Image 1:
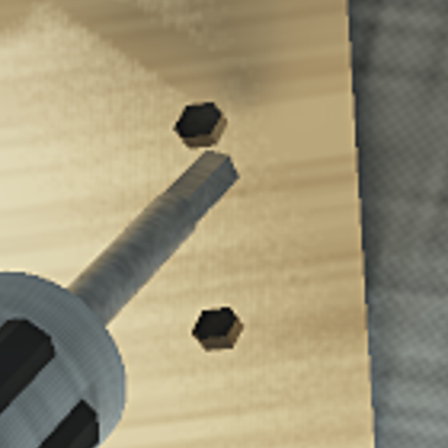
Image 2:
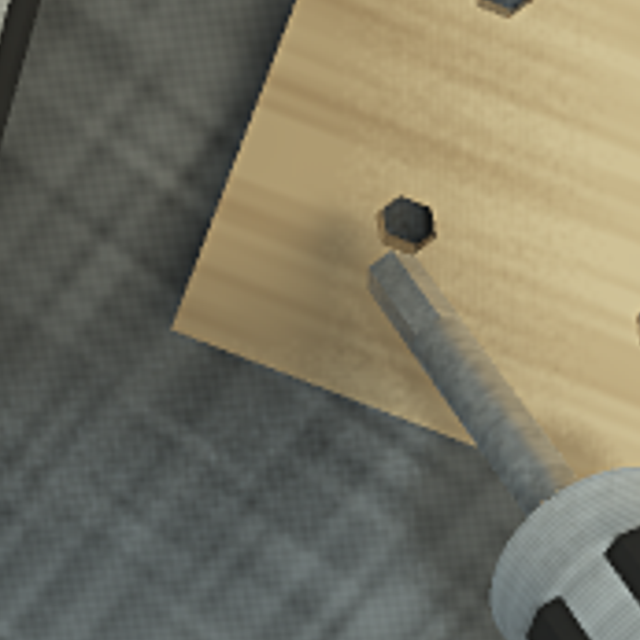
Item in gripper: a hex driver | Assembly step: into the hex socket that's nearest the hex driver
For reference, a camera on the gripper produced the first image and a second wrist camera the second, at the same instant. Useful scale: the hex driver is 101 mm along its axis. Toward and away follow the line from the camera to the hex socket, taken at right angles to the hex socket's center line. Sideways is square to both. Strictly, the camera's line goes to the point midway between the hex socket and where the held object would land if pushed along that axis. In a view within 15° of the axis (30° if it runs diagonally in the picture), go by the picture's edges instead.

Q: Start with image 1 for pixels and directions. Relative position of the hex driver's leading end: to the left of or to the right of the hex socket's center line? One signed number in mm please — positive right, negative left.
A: -0.5
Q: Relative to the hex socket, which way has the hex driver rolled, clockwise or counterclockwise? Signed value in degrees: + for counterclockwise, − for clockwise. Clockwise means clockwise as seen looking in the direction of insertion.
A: -8
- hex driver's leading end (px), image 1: (217, 169)
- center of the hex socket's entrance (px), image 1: (201, 125)
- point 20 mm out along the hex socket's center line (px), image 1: (248, 218)
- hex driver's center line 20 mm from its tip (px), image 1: (127, 264)
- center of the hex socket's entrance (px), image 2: (406, 225)
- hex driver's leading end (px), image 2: (390, 271)
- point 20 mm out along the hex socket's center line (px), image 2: (359, 320)
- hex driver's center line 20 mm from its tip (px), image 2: (493, 415)
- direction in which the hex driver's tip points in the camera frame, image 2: [-0.51, -0.49, 0.71]
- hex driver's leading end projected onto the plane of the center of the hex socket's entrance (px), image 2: (411, 227)
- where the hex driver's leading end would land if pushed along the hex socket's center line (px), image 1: (195, 126)
